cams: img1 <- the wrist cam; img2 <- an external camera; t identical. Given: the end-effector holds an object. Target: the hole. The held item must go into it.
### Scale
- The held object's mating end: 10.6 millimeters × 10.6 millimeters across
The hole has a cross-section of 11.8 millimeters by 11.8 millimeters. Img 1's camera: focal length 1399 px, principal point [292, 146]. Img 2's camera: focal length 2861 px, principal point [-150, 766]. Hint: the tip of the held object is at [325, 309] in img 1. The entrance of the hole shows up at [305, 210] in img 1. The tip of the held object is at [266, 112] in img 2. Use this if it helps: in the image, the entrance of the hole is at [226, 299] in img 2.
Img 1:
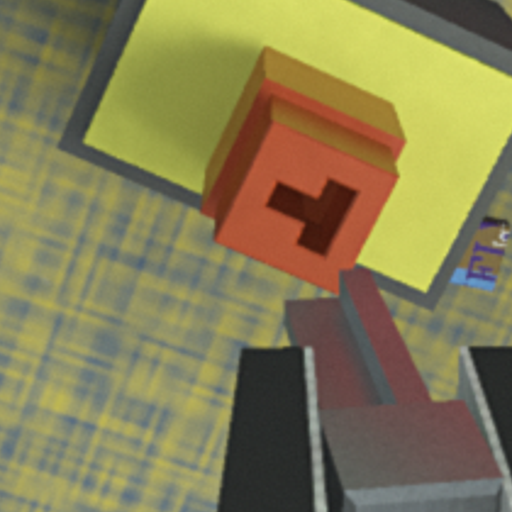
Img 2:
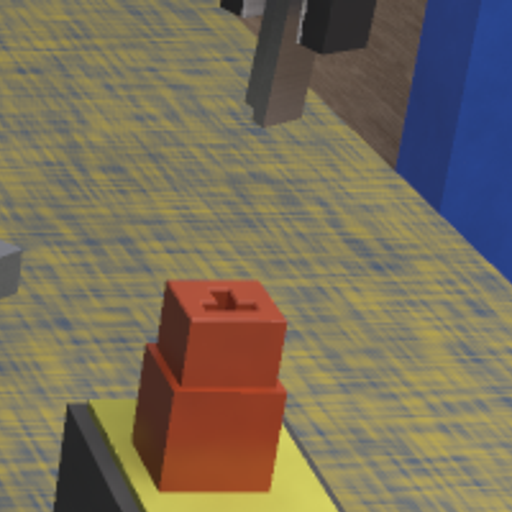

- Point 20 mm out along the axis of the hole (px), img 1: [310, 256]
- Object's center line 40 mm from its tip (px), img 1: [397, 492]
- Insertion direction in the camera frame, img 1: [-0.02, -0.29, 0.96]
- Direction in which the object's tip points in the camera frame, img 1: [-0.15, -0.34, 0.93]
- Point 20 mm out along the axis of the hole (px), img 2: [240, 213]
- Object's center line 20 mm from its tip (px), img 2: [284, 24]
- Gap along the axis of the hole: 43 mm
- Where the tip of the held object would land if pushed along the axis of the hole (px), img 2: [235, 300]
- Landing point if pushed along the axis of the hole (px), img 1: [313, 198]
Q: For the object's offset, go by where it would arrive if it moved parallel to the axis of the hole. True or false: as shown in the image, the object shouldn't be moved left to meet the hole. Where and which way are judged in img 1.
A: False
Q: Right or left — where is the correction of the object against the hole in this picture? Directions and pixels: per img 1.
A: Left
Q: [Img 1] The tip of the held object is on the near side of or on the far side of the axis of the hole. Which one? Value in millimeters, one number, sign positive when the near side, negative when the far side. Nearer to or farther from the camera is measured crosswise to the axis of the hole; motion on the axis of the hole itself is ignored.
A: 2
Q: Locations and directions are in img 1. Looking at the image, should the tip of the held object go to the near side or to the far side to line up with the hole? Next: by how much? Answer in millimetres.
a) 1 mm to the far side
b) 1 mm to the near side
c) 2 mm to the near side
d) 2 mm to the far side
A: d
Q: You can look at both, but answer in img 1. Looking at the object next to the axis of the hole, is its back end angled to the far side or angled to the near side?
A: Far side
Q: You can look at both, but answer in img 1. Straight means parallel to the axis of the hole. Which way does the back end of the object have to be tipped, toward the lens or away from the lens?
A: Toward the lens
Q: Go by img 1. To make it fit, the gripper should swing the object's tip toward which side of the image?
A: Right
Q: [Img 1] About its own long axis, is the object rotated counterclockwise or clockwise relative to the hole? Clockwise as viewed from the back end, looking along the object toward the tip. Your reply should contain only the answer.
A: Counterclockwise
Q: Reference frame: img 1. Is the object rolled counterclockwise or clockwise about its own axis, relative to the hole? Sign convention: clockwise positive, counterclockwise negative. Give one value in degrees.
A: -25
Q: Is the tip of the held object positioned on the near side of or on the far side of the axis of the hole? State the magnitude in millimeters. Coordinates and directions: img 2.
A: 0 mm
